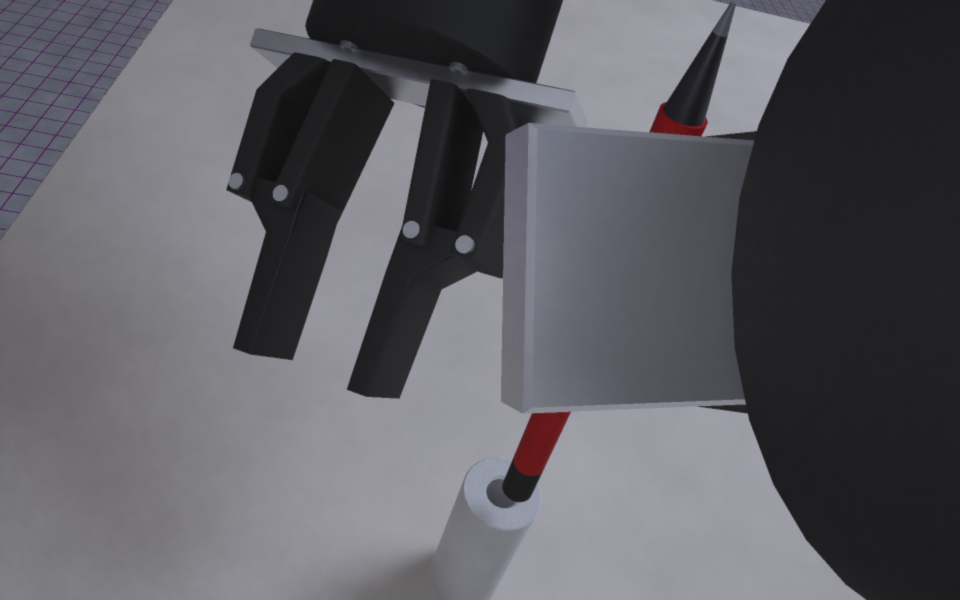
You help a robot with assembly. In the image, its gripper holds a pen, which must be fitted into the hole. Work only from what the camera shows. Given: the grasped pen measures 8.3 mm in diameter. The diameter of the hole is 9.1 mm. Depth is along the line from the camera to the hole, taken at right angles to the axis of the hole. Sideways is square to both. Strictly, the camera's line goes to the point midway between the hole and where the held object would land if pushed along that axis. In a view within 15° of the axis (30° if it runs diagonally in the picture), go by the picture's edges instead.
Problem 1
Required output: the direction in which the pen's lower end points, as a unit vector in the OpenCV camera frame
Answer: [-0.21, 0.71, 0.67]
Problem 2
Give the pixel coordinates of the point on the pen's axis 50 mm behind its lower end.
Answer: (571, 367)
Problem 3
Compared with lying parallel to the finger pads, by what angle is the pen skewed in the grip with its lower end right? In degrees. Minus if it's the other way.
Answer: 0
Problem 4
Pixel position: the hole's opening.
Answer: (502, 492)
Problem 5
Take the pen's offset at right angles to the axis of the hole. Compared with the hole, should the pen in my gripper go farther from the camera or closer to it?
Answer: It should go farther from the camera.
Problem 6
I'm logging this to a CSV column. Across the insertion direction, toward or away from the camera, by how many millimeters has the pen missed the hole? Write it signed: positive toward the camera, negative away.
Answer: 4.6
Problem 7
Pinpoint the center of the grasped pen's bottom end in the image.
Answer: (516, 490)
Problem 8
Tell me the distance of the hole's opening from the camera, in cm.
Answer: 21.9 cm
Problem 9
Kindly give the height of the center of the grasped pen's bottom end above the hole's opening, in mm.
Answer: 10.6 mm
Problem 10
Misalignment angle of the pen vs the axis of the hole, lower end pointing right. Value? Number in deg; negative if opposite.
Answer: +1
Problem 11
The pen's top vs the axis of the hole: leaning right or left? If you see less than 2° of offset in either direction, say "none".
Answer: none
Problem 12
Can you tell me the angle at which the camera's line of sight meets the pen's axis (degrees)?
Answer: 36°
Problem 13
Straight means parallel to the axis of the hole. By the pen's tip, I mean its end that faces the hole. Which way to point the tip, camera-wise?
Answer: Away from the camera.
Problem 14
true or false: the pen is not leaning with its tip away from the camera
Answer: true
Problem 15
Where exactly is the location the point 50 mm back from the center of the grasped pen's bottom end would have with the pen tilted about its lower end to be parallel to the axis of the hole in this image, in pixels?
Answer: (573, 374)
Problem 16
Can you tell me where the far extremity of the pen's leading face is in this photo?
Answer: (520, 481)
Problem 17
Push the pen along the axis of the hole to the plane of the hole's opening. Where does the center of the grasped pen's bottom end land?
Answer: (506, 510)
